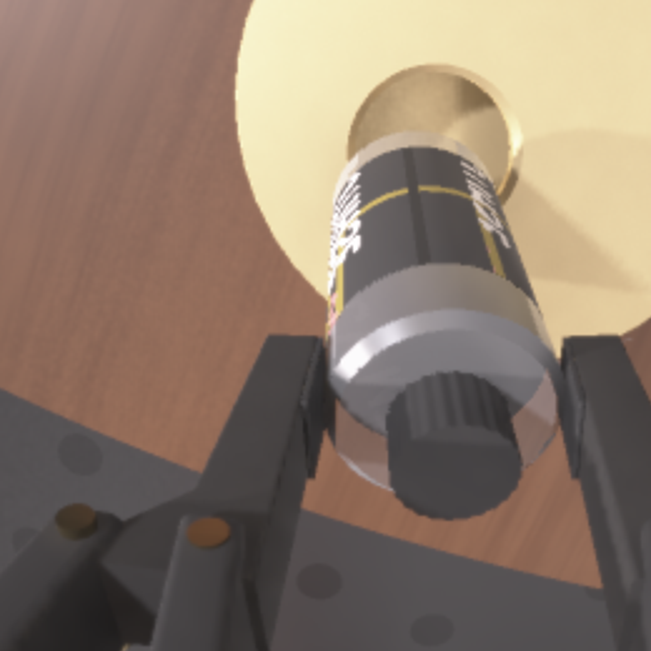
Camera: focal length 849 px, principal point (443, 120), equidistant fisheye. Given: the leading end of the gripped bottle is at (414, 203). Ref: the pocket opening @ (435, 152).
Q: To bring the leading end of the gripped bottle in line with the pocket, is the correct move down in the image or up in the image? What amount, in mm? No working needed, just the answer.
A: Up, 10.0 mm
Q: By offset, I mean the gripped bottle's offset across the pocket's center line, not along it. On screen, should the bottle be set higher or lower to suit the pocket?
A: higher
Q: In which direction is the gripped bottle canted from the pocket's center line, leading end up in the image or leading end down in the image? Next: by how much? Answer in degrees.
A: Up, 14.9 degrees
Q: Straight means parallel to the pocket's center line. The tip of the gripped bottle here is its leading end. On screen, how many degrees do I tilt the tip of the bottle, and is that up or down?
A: 14.9°, down
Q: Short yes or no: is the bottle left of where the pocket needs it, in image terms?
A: Yes
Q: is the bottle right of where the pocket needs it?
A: no
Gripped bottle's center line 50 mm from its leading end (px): (432, 325)
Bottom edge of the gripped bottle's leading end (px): (413, 266)
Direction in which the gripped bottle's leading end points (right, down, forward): [-0.09, -0.33, 0.94]
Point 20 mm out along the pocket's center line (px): (445, 163)
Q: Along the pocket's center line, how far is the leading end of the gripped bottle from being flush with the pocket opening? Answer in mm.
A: Unclear when looking along the axis: roughly 9 to 30 mm. A look from the side would settle it.
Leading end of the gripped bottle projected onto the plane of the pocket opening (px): (409, 194)
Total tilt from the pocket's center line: 14.9 degrees
